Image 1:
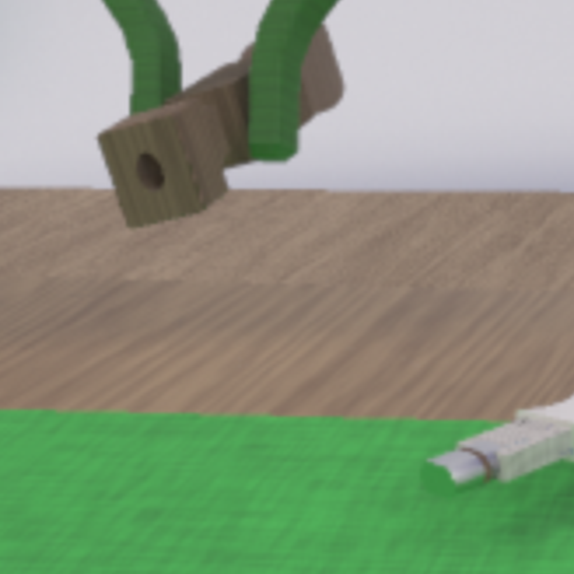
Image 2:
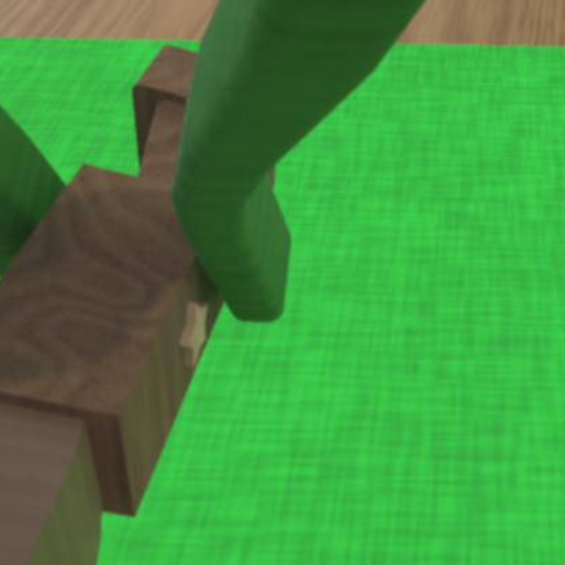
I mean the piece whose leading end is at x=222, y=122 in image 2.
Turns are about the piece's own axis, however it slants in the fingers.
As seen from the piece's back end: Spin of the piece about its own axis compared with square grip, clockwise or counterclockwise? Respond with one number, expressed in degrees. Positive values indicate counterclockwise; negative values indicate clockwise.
-13
